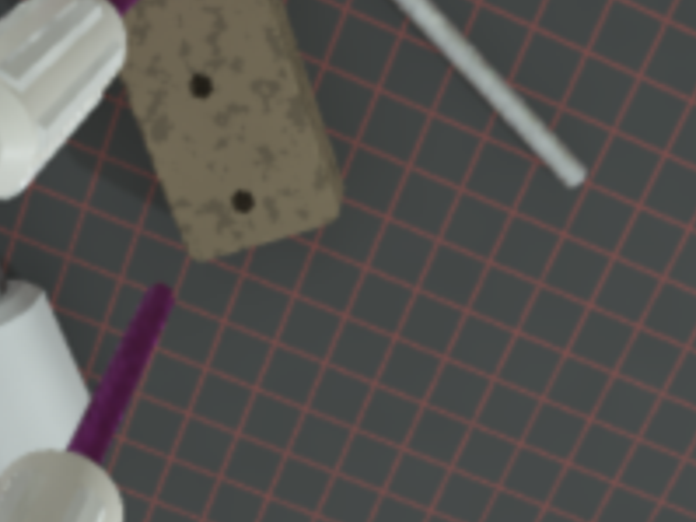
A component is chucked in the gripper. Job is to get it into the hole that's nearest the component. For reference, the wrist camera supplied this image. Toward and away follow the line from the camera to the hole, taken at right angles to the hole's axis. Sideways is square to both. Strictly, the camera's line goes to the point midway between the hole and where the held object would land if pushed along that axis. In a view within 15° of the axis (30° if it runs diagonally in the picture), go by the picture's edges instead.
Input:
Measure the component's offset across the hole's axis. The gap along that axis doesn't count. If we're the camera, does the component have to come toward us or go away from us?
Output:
away from us
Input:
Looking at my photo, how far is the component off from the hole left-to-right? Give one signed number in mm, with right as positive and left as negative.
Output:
-5.6 mm
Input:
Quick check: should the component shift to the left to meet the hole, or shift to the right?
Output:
It should shift to the right.
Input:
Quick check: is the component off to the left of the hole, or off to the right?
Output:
It's off to the left.
